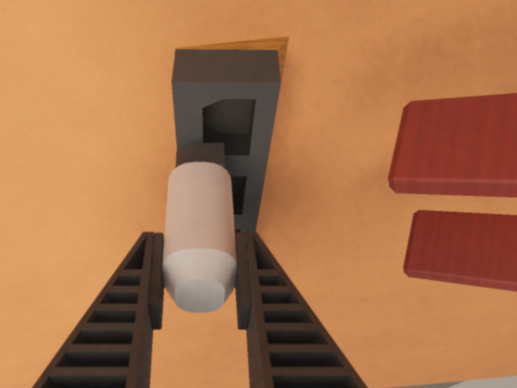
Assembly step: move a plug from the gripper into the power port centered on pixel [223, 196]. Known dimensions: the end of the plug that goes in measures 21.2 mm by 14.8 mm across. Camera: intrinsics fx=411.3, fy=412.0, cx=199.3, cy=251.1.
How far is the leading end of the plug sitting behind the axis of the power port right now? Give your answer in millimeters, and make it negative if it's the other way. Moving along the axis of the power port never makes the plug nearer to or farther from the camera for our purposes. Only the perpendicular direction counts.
-16.8

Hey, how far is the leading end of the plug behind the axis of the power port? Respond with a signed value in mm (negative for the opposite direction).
-16.8

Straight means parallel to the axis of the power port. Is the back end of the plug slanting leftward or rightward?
It slants rightward.

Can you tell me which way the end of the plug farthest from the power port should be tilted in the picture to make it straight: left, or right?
Left

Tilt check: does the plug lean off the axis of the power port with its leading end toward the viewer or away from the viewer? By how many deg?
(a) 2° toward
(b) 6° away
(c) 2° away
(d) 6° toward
b

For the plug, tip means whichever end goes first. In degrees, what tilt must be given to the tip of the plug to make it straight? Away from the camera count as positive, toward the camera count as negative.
-6°
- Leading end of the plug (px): (199, 169)
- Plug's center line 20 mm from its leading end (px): (199, 213)
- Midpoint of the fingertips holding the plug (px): (199, 246)
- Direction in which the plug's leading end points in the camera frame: [0.00, -0.78, 0.62]
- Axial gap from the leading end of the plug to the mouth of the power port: 3.1 mm
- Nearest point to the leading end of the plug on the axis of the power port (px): (223, 202)
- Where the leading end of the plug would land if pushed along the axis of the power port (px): (200, 162)
